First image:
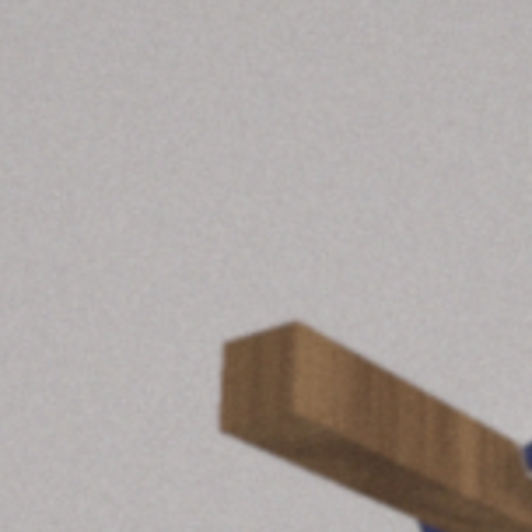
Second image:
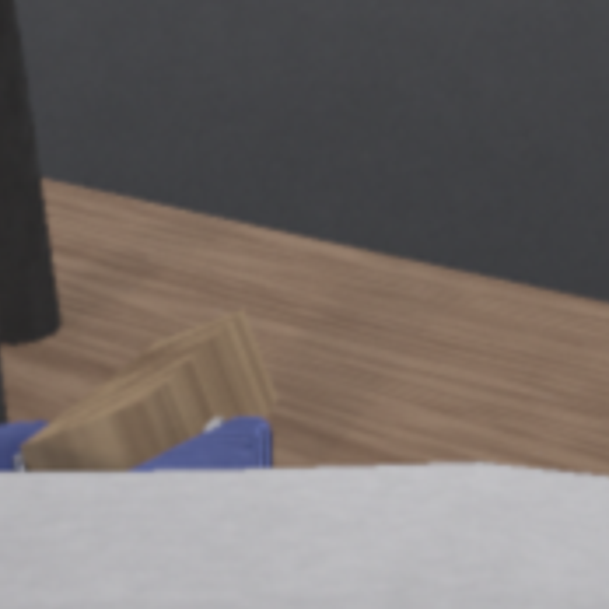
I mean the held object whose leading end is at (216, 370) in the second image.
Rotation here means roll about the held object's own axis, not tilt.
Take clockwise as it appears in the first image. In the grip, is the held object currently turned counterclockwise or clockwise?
clockwise
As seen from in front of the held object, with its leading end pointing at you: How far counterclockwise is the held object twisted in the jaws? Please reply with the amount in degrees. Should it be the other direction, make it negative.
-19
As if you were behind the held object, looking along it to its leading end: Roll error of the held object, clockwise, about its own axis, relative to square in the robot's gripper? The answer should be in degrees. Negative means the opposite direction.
-19
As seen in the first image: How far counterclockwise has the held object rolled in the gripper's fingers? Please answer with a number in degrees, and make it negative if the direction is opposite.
-19
